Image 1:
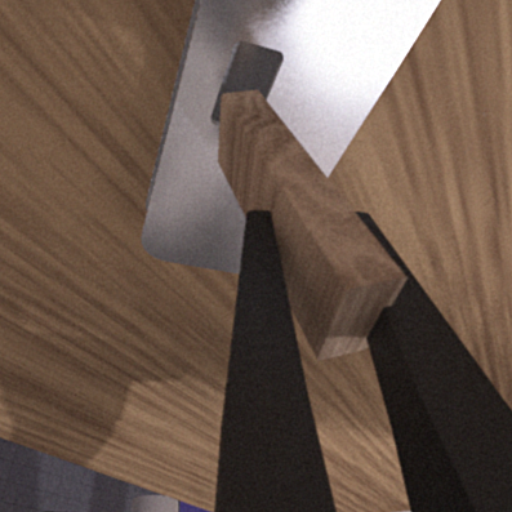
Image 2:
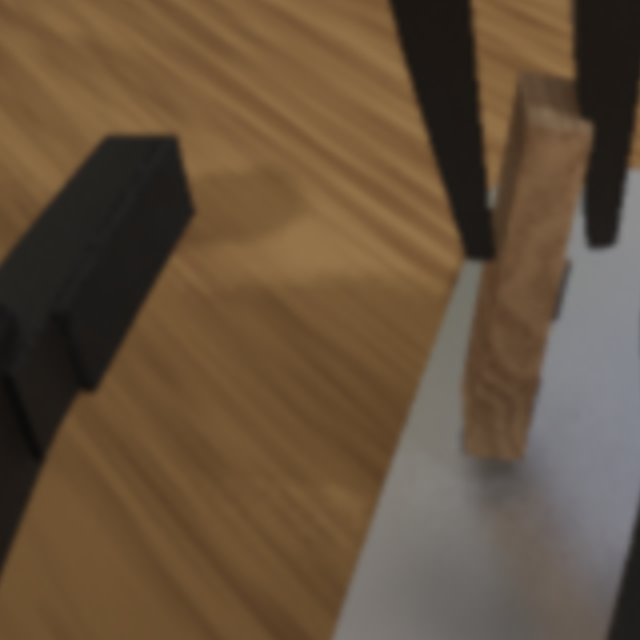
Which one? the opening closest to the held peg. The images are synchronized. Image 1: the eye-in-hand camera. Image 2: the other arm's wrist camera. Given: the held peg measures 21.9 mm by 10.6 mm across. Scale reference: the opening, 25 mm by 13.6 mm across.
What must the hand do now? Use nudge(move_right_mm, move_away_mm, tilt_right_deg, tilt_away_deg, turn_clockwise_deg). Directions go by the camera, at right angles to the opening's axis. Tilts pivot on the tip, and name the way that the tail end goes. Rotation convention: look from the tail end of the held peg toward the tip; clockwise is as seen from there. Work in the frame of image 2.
nudge(1.9, 8.8, -15, -2, 14)

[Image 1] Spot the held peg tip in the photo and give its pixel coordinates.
(237, 128)

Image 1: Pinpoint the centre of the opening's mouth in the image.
(245, 90)

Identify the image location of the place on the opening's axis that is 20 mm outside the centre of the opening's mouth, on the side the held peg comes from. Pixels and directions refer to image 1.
(251, 130)

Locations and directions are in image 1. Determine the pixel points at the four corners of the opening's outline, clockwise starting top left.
(236, 38), (286, 53), (252, 133), (208, 123)

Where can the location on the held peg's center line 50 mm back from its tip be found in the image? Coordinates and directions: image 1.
(317, 258)

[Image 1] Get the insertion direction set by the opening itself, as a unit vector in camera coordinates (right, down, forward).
[0.00, -0.72, 0.70]

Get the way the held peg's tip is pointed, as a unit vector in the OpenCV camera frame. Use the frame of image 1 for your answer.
[-0.25, -0.67, 0.70]

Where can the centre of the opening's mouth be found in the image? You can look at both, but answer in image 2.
(499, 412)

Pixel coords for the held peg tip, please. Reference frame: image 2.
(491, 421)

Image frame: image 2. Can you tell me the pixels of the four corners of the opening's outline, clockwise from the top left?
(477, 372), (544, 374), (524, 456), (452, 453)

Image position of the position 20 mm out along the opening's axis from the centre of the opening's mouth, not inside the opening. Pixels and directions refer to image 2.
(489, 328)

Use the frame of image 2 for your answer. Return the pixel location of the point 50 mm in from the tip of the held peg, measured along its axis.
(537, 183)

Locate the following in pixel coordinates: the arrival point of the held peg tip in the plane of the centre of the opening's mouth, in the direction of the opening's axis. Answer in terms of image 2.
(493, 443)

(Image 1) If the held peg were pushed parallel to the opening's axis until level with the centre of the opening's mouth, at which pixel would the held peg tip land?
(236, 118)
